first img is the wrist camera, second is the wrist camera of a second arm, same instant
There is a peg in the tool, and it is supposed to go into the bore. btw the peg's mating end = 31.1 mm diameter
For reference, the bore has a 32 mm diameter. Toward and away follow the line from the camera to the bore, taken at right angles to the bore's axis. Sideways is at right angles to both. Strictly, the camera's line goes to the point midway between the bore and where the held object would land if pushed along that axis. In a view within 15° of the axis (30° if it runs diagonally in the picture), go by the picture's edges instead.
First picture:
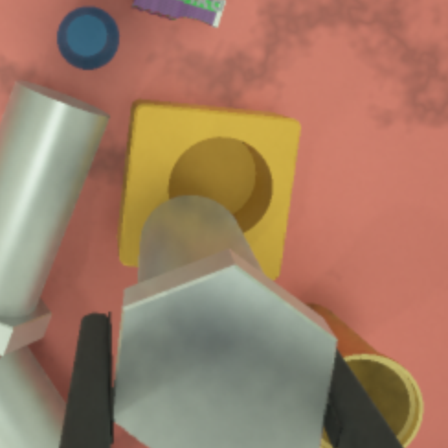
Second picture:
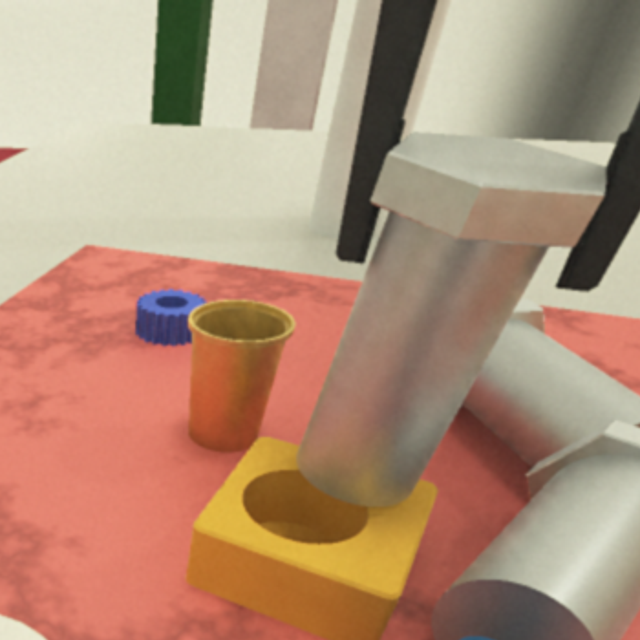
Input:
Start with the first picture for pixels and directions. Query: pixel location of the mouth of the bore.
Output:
(220, 188)
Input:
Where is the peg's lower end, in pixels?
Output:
(190, 245)
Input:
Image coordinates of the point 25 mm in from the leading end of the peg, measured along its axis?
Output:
(197, 275)
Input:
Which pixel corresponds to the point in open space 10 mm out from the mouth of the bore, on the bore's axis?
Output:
(227, 196)
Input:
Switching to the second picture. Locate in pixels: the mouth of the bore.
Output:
(304, 504)
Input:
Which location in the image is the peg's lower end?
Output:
(354, 469)
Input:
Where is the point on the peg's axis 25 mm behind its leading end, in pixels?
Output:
(391, 388)
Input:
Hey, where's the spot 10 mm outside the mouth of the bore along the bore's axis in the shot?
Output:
(312, 473)
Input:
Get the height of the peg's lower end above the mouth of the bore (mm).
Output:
3.2
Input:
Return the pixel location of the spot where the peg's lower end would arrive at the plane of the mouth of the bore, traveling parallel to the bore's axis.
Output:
(350, 478)
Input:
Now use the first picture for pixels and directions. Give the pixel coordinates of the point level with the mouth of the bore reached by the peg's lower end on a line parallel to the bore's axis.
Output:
(189, 241)
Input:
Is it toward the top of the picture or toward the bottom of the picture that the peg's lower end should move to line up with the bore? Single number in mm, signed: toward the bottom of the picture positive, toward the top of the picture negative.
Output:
-17.0
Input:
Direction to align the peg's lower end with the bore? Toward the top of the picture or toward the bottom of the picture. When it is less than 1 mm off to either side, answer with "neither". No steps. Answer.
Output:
Up
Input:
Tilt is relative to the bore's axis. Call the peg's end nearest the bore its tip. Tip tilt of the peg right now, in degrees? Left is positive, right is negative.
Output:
-5.3°
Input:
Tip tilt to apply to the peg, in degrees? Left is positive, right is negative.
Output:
+5.3°
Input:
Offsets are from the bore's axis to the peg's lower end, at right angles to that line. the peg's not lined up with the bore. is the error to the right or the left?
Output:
to the left
